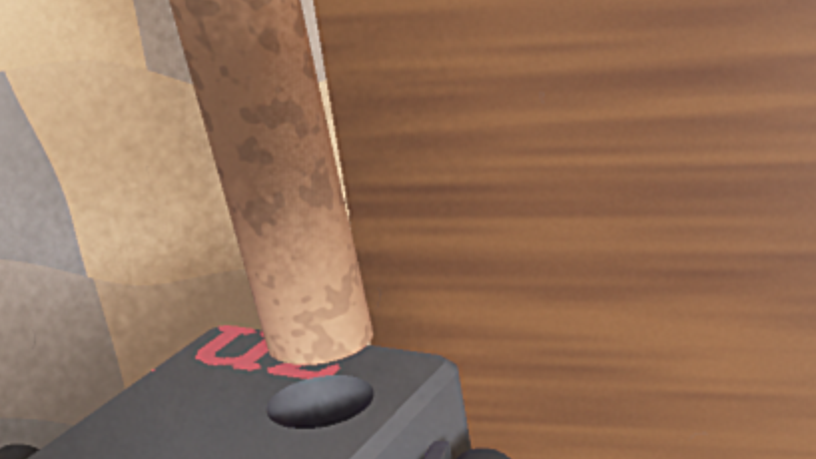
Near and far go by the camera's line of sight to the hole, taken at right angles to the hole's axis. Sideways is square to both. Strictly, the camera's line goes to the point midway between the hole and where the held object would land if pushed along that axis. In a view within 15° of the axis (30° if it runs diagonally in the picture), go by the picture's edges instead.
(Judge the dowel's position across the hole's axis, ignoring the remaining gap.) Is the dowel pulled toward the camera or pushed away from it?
pushed

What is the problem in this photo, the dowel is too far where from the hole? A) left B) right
B

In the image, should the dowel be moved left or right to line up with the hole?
Left

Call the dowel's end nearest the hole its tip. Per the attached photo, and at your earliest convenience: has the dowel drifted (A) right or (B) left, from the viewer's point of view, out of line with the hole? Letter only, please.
A
